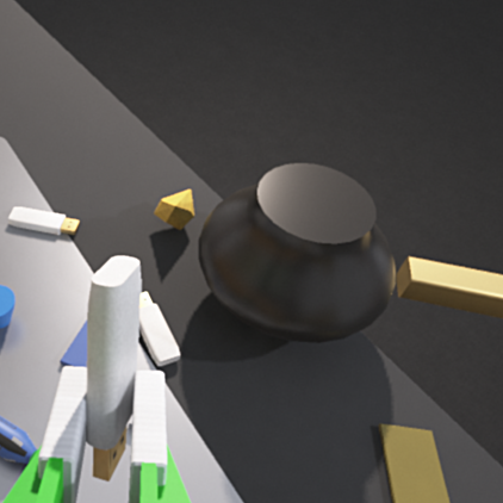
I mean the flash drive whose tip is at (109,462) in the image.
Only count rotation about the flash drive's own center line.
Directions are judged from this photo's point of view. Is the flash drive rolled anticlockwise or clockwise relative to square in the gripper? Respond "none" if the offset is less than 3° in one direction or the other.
clockwise

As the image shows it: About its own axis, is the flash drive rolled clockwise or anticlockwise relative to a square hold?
clockwise

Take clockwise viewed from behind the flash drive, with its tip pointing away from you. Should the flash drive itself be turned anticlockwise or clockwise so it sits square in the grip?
anticlockwise
